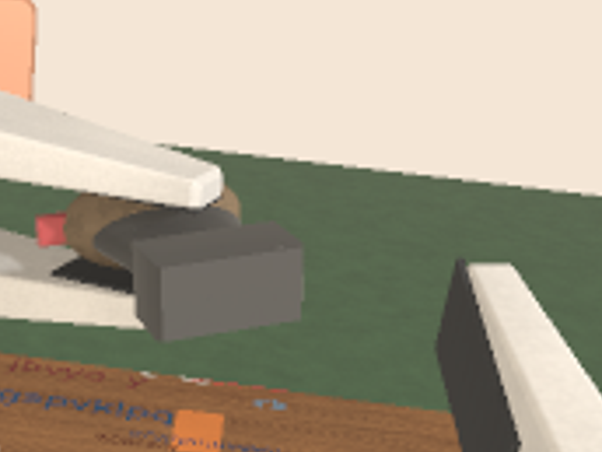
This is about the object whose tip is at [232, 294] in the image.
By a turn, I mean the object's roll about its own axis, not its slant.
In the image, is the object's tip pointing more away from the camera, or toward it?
Toward

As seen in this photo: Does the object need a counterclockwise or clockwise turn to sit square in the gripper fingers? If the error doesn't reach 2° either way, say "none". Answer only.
Clockwise

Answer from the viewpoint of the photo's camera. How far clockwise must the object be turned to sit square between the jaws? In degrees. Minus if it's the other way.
7.9

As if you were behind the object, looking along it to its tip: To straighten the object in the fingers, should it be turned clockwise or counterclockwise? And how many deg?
Counterclockwise, 7.9°

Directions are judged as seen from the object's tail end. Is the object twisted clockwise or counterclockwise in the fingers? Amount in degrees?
Clockwise, 7.9°
